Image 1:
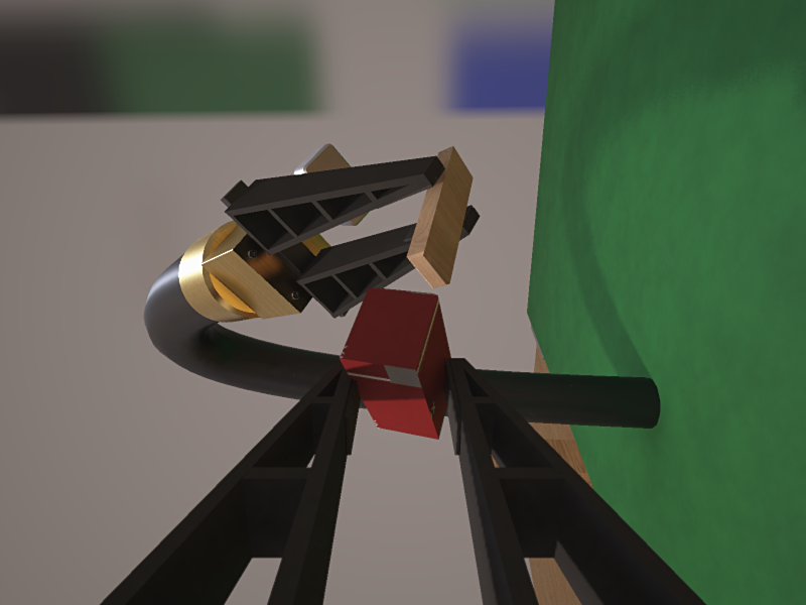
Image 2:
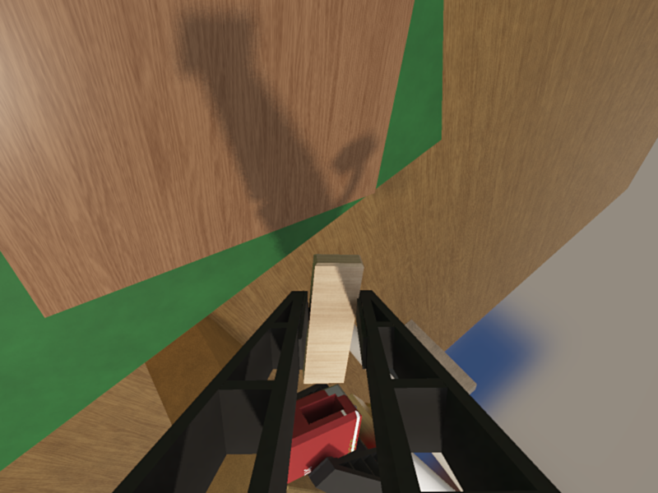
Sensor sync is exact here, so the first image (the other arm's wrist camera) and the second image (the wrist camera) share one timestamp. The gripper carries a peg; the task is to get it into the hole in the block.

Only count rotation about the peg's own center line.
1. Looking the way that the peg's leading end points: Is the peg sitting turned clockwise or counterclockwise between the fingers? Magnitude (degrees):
6° counterclockwise
